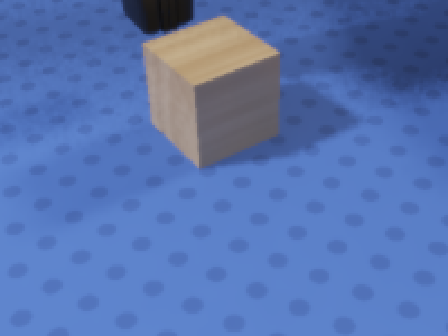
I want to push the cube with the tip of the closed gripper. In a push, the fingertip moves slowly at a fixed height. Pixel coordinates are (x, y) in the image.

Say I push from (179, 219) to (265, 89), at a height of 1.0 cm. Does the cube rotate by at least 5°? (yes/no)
yes

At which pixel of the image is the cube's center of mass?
(212, 89)

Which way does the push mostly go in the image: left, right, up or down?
up
